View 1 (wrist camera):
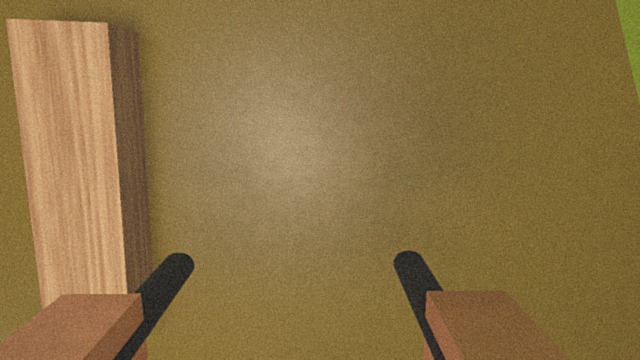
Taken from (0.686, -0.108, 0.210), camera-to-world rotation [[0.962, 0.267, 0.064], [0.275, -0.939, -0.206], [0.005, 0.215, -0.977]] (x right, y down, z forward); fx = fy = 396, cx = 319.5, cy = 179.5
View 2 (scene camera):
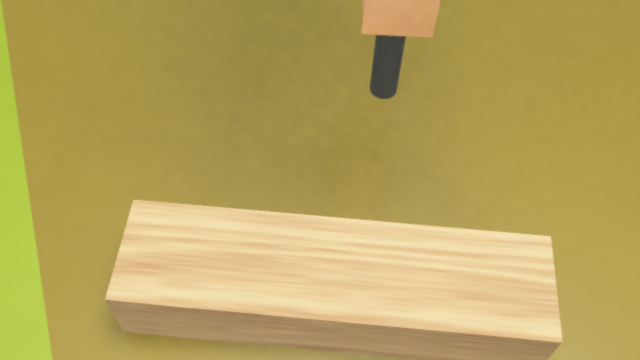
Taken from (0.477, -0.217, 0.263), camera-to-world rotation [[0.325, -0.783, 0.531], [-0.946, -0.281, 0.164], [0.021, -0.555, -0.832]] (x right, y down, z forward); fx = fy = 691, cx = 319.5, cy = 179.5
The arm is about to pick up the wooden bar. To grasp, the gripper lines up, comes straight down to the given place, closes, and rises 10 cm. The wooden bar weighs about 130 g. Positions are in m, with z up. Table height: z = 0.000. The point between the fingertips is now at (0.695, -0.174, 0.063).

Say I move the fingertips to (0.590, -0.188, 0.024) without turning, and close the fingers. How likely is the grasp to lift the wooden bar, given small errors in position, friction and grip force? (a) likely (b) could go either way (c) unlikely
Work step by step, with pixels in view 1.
Open fingertips: (0, 200) and (162, 199)
Their height above the table: 0.024 m
Way in: clear.
The fingers overlap it by 0.006 m from their tips.
Width at the pads: 0.042 m
Once gripped, the pads press on it head-on.
Weight: about 130 g
Center of mass: (93, 197), 0.001 m horizontally from the middle of where it's gripped
The pads can hold that.
Answer: a
